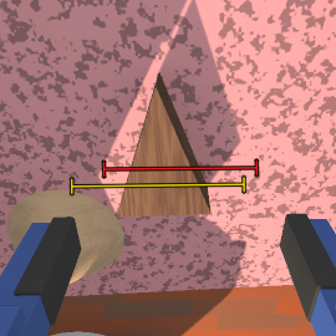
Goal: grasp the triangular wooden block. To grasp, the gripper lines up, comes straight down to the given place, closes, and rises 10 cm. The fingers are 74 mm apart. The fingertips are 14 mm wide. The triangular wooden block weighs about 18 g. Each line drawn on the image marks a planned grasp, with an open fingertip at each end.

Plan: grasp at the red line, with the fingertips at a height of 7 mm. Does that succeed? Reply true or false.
true
